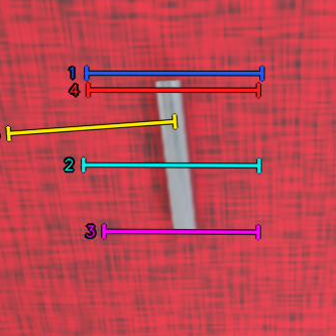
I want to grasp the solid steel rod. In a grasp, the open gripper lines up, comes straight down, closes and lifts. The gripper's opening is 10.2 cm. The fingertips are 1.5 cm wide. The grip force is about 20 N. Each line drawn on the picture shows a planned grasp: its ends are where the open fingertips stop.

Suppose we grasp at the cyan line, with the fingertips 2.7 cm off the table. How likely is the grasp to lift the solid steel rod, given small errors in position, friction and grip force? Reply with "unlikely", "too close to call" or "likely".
unlikely
